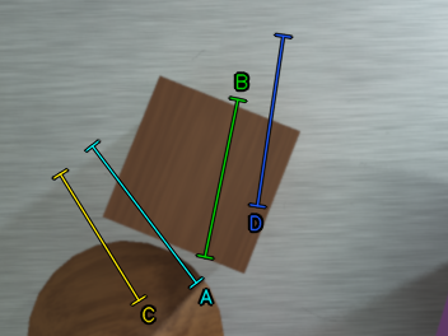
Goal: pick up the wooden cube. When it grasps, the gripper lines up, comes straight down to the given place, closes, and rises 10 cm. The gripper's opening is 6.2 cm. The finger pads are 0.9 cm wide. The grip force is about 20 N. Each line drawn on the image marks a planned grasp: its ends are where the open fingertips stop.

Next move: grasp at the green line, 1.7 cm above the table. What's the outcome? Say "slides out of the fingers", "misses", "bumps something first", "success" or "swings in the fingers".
success
